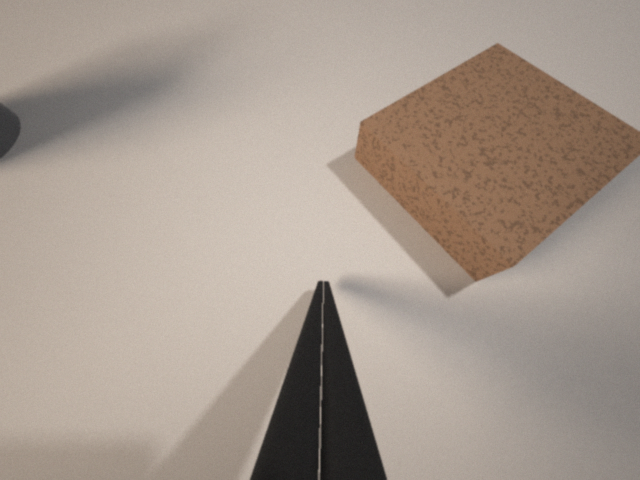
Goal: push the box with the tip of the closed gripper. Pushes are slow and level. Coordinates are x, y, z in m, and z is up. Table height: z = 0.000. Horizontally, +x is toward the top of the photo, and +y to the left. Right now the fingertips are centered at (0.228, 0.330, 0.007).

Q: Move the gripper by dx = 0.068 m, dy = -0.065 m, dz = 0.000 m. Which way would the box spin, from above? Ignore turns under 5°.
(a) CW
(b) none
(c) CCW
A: a
